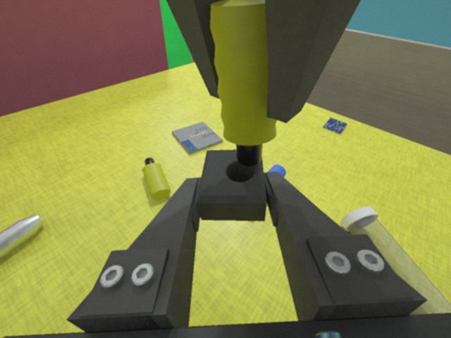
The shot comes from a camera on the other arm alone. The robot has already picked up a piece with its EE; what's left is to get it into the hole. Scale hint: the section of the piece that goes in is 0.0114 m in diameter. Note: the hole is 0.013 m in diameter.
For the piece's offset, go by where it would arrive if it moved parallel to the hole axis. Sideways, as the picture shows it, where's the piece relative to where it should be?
Too far right

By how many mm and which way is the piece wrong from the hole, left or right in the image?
4.2 mm right

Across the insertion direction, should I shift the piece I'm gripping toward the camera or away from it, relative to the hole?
I should shift it toward the camera.

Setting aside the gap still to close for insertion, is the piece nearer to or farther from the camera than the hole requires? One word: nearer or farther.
farther

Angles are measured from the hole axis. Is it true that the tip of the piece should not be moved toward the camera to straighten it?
No
